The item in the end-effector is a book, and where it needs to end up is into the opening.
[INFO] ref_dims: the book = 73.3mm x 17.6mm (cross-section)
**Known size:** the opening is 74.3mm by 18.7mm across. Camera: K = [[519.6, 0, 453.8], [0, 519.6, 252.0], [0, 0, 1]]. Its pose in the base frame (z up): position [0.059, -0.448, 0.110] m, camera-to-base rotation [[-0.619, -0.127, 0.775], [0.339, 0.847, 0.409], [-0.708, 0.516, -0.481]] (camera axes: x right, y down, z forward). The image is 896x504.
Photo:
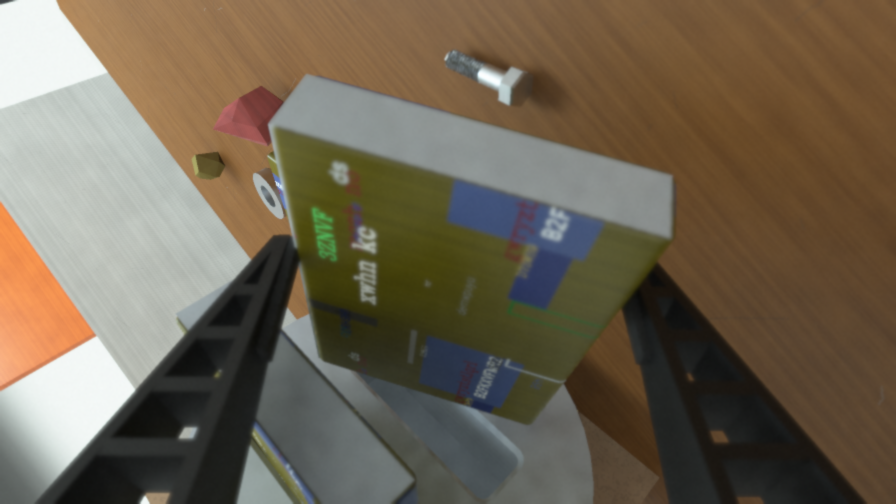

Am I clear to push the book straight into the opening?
Not yet. Swing the book's tail end 6° left and 7° away from the camera, pivoting on its leading end. Turn it 30° clockwise, as seen from its tail end. Move the book 3.2 mm left and 3.7 mm toward the camera. Then push it straight in.
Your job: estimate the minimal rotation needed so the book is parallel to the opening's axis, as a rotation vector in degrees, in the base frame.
[0, 0, 9]
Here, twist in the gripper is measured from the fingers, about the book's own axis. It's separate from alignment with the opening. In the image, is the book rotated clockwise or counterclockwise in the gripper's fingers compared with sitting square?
clockwise
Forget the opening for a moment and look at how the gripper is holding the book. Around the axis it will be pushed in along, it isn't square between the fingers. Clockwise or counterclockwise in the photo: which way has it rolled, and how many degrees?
clockwise, 15 degrees
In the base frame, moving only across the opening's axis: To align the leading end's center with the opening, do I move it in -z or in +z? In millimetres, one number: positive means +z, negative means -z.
4.9
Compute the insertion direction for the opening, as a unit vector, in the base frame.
[0.49, 0.87, 0.00]
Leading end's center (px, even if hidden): (431, 369)
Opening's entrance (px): (424, 402)
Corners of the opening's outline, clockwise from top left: (338, 352), (377, 324), (522, 458), (483, 501)
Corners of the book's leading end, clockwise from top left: (338, 317), (540, 379), (532, 425), (318, 359)
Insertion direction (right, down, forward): [-0.01, 0.68, 0.74]
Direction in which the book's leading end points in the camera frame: [-0.12, 0.58, 0.81]
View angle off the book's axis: 23°
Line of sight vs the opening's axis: 27°
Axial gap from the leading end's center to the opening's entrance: 15.7 mm
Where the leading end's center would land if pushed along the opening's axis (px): (432, 391)
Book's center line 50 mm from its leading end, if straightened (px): (426, 272)
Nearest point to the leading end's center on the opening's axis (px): (422, 380)
